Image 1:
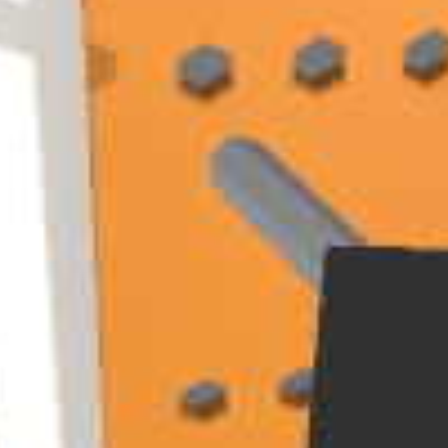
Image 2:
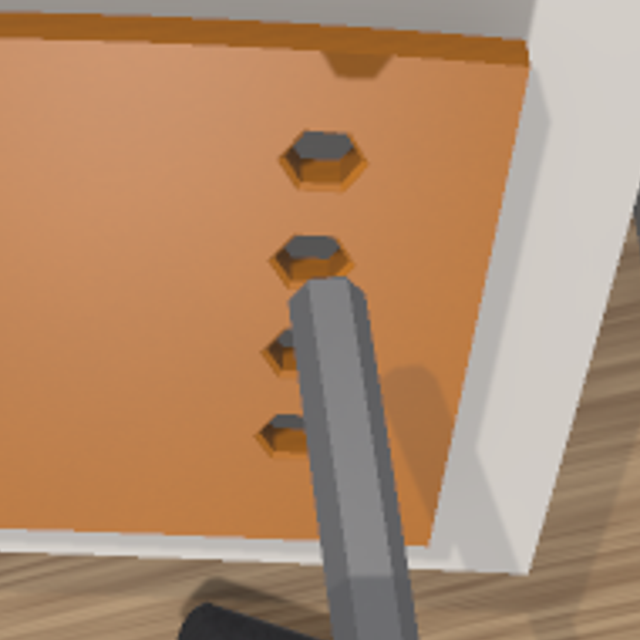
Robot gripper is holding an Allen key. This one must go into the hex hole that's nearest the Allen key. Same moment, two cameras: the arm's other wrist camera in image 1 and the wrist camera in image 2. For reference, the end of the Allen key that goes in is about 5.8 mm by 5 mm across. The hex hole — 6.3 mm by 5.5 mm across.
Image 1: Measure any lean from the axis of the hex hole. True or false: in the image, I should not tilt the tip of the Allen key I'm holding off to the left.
True
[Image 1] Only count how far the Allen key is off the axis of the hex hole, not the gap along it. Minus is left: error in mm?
-0.8 mm
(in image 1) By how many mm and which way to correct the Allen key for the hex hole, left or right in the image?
0.8 mm right
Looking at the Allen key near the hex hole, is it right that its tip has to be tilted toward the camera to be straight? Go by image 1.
Yes
